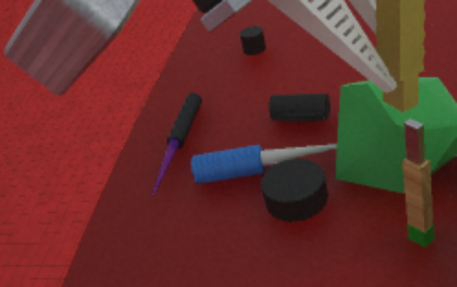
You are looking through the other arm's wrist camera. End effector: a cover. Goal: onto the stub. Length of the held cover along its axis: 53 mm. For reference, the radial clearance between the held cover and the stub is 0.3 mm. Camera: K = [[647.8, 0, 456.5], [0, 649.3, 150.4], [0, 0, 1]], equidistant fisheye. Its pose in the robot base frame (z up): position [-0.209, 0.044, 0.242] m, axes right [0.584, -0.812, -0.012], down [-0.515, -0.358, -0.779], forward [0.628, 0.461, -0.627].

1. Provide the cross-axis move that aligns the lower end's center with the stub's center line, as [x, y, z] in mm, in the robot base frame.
[4.3, -2.9, 0.0]
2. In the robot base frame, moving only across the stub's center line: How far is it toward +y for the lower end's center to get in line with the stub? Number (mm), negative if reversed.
-3
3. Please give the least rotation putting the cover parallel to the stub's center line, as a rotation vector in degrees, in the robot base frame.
[0, -5, 0]
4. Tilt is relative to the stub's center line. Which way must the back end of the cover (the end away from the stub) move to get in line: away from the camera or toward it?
Toward it
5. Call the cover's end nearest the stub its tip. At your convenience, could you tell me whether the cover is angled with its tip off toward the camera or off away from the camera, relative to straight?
Toward
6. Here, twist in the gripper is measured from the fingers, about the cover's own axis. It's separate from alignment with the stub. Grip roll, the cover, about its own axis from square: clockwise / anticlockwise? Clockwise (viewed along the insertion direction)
Clockwise
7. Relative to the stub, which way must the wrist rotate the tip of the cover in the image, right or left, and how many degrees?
Right, 3 degrees
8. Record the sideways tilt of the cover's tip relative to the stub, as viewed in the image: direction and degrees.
Left, 3°
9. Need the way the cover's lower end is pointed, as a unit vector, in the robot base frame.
[-0.08, 0.01, -1.00]
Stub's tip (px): [413, 123]
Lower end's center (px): [400, 103]
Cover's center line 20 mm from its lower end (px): [400, 61]
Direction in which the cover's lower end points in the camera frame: [-0.04, 0.81, 0.58]
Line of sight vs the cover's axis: 59°
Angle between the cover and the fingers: 36°
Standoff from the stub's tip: 12 mm
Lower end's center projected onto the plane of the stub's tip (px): [402, 126]
